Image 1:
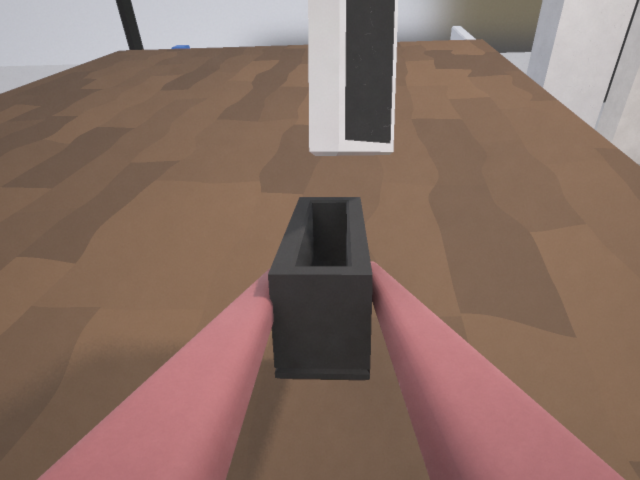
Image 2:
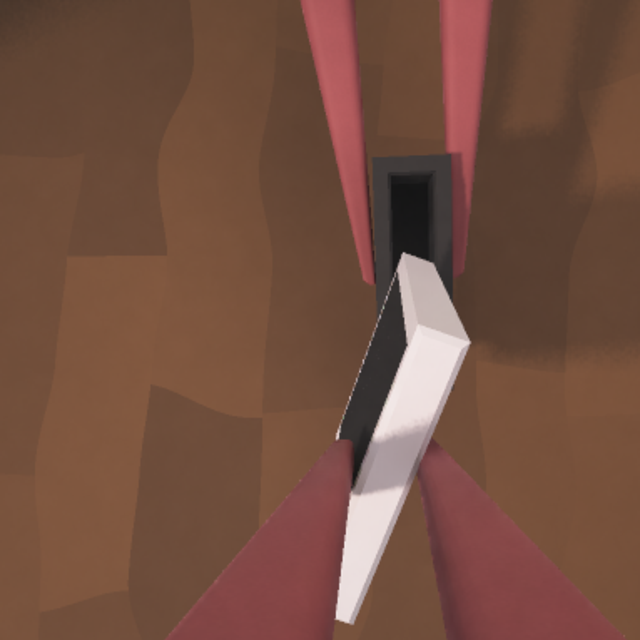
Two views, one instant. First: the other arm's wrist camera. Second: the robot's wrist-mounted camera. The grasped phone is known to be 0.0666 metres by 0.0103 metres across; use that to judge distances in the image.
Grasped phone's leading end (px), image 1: (358, 155)
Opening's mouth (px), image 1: (326, 225)
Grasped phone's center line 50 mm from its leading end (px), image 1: (360, 16)
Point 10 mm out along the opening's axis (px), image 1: (325, 198)
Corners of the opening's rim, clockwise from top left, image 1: (312, 200), (346, 200), (348, 265), (294, 265)
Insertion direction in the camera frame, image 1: [0.02, 0.94, 0.34]
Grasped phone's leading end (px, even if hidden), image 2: (382, 350)
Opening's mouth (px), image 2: (414, 277)
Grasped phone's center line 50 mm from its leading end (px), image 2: (382, 399)
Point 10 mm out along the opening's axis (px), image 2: (415, 277)
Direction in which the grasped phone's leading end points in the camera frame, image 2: [0.03, -0.33, 0.94]
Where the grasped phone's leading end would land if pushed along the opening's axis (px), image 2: (382, 343)
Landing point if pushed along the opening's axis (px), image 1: (357, 207)
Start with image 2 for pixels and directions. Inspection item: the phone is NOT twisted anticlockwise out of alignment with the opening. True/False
True
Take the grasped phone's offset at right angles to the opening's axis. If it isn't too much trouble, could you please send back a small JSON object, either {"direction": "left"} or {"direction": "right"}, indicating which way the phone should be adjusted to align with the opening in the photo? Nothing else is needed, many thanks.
{"direction": "right"}
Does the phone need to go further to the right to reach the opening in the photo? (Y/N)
Y
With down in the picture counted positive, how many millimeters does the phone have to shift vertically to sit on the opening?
-24.2 mm
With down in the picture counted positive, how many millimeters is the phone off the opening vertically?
24.2 mm
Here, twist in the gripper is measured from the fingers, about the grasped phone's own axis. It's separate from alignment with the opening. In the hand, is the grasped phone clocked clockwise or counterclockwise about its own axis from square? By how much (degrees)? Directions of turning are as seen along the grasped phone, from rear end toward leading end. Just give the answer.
Clockwise, 21.4 degrees
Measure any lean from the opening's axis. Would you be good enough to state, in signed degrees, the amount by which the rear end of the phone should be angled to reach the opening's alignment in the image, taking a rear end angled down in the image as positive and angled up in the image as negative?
-8.2°
